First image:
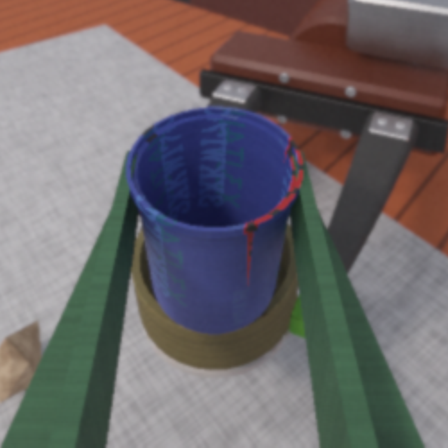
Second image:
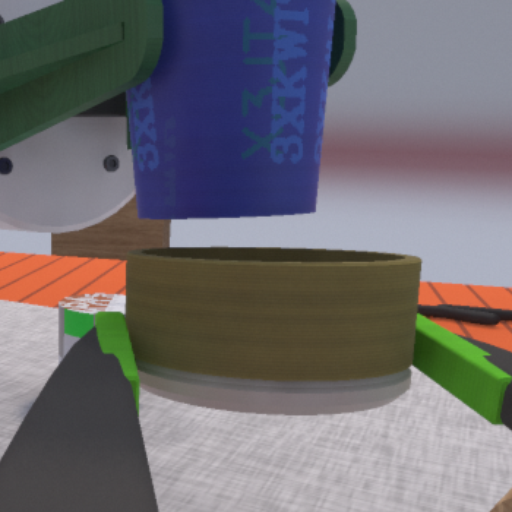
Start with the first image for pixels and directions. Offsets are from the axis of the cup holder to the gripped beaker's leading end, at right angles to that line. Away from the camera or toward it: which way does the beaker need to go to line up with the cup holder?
away

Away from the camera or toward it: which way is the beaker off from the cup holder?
toward

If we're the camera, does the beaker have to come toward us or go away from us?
away from us

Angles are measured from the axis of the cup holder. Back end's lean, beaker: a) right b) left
a
